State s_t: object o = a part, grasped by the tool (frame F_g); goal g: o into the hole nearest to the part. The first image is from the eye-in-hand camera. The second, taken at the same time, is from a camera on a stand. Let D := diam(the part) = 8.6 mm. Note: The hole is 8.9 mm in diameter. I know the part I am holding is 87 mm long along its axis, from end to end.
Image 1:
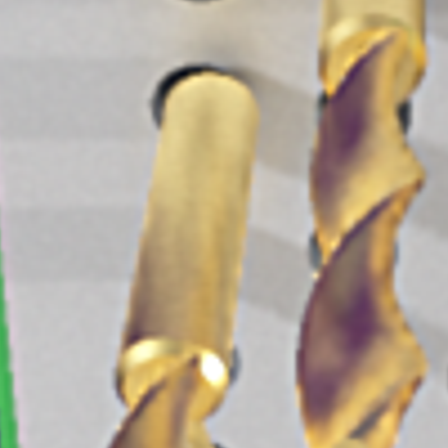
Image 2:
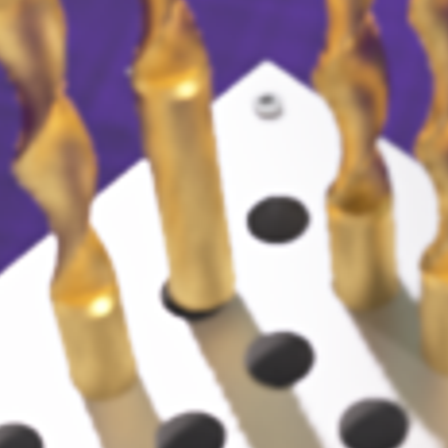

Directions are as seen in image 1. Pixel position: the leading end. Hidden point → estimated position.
(212, 112)

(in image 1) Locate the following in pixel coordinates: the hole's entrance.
(199, 108)

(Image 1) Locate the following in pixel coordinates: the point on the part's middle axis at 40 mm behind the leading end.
(168, 397)

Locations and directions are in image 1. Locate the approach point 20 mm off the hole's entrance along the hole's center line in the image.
(179, 237)

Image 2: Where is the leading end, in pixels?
(204, 284)

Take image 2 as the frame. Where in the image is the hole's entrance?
(192, 292)

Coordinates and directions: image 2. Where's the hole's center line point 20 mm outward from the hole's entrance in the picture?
(174, 190)

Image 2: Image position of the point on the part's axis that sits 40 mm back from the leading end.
(167, 60)

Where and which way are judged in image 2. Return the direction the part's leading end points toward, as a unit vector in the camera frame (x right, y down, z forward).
[0.00, 0.65, 0.76]

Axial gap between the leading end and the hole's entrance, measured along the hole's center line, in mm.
2.0 mm

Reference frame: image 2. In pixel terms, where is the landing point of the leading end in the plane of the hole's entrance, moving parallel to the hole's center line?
(205, 294)

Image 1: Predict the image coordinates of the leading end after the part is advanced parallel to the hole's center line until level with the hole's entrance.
(214, 100)

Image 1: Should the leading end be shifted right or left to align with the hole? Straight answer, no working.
left

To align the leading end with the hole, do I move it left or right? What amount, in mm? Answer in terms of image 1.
left, 1.3 mm

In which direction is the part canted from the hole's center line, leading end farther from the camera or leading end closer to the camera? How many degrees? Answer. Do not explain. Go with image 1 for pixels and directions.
farther, 1 deg

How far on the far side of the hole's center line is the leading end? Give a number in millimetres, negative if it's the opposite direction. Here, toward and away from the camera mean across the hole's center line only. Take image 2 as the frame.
-0.6

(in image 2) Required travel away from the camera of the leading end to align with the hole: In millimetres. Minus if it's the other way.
0.6
